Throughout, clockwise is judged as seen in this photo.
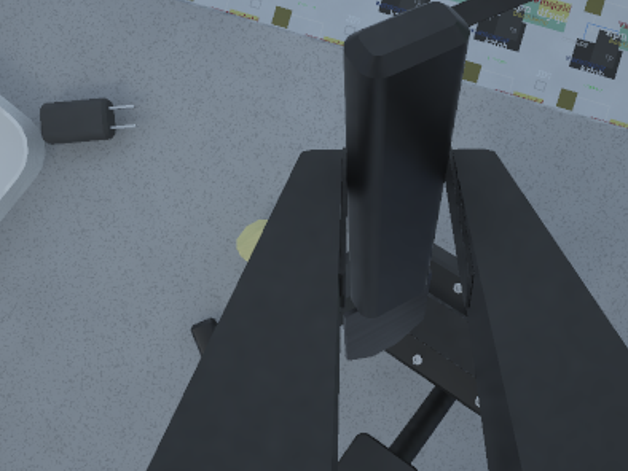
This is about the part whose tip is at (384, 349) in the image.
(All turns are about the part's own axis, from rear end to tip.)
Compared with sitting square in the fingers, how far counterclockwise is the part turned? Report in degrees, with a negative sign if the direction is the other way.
29
